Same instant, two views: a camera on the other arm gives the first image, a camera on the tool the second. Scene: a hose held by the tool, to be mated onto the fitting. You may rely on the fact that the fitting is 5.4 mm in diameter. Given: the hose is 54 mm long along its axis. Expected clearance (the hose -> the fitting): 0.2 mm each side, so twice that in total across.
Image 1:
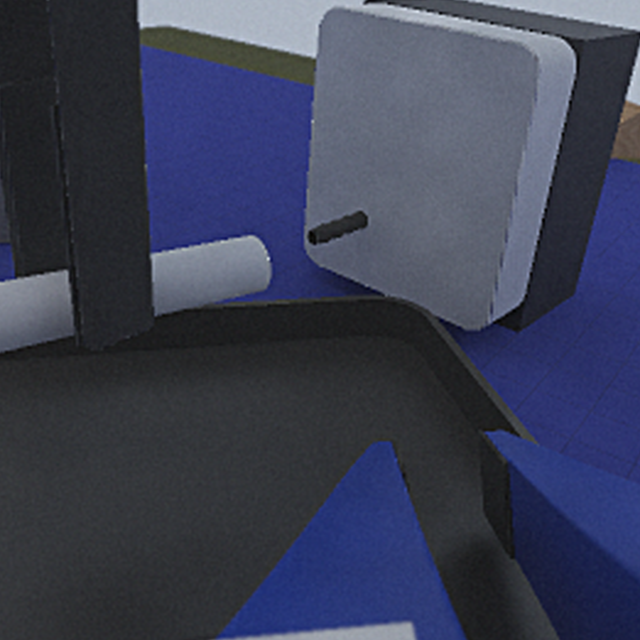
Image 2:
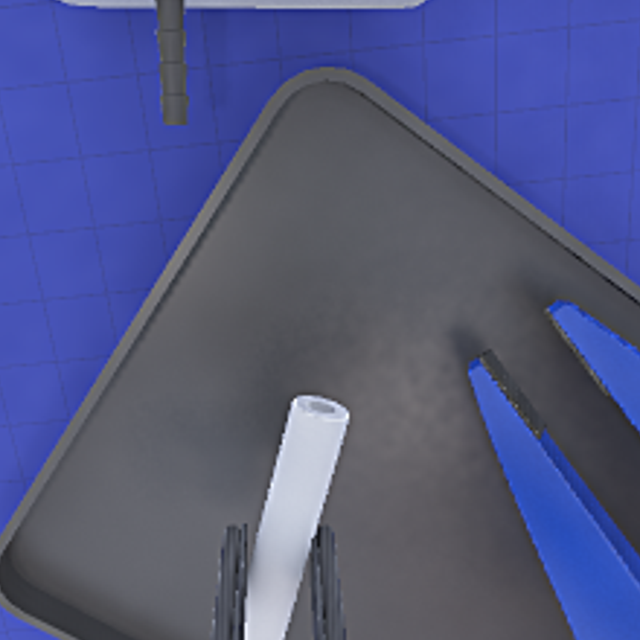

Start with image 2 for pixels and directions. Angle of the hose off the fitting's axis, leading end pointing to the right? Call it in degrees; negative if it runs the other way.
14

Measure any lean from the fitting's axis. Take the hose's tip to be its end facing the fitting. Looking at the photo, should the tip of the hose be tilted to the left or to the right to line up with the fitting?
To the left.

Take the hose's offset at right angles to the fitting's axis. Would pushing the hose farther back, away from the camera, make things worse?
No

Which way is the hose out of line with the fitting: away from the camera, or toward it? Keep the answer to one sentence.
It is out of line toward the camera.
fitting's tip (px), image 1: x=312, y=237
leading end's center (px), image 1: x=256, y=263
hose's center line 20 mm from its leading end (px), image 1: x=164, y=282
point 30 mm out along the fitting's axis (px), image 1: x=232, y=266
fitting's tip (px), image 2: x=175, y=125
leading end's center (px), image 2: x=321, y=407
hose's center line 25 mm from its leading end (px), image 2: x=290, y=518
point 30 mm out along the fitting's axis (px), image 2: x=183, y=285
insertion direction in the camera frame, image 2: [0.01, -0.92, -0.39]
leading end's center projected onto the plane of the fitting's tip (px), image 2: x=327, y=129
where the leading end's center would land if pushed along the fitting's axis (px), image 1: x=401, y=209

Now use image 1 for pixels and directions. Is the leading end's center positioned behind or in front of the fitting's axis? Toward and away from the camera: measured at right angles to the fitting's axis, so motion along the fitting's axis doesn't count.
in front

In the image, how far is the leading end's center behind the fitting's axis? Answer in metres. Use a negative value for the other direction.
-0.0320
